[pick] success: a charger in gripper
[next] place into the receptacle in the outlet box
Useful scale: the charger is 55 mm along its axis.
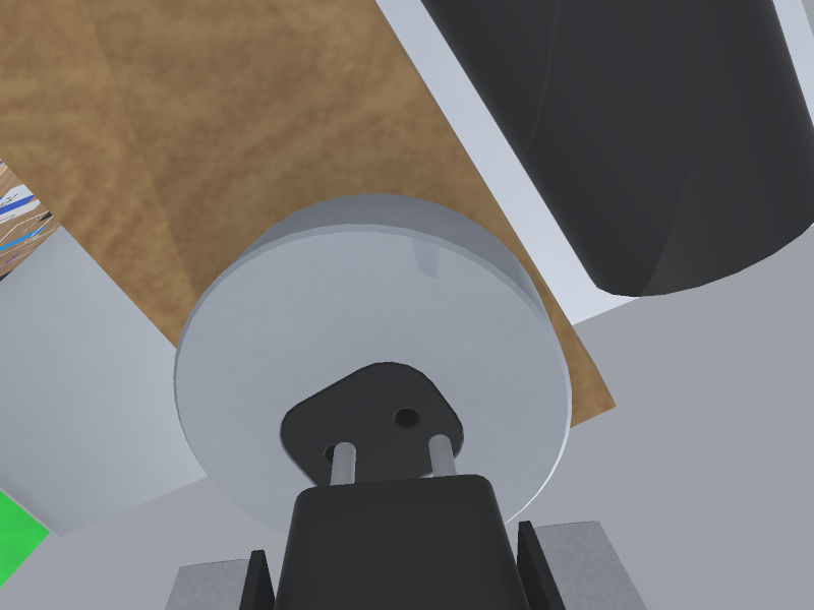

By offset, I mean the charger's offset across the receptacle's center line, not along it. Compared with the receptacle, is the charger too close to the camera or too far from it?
Too close
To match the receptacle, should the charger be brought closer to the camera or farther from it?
Farther
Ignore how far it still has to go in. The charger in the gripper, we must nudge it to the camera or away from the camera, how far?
Away from the camera, 5 mm.
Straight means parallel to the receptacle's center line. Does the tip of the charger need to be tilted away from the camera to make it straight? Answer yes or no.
no
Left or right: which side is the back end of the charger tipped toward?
Right
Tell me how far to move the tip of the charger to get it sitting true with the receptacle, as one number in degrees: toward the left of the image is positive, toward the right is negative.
-6°
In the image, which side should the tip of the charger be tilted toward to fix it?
Right
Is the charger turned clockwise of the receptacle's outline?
Yes.
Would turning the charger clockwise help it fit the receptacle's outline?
No.
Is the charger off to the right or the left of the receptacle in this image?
The right
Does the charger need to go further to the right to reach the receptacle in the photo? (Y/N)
N
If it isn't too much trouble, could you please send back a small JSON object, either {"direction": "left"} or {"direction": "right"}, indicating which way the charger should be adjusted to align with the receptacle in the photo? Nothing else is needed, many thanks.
{"direction": "left"}
